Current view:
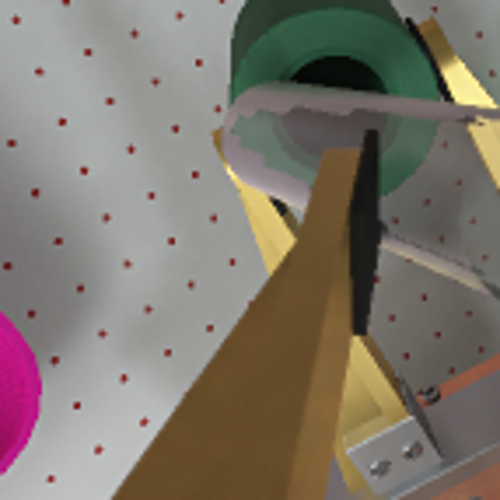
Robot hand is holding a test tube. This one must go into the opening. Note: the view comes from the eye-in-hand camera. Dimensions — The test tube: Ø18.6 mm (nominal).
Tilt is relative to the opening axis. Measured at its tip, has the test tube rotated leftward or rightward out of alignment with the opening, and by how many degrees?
Leftward, 16.5°

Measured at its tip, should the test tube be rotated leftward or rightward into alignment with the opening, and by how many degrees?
Rightward, 16.5°

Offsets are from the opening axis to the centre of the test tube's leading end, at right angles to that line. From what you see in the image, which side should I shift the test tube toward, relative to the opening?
The right

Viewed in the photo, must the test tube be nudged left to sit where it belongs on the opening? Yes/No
No

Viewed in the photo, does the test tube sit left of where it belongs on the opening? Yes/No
Yes

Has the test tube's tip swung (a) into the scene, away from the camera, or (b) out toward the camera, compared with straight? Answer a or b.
a
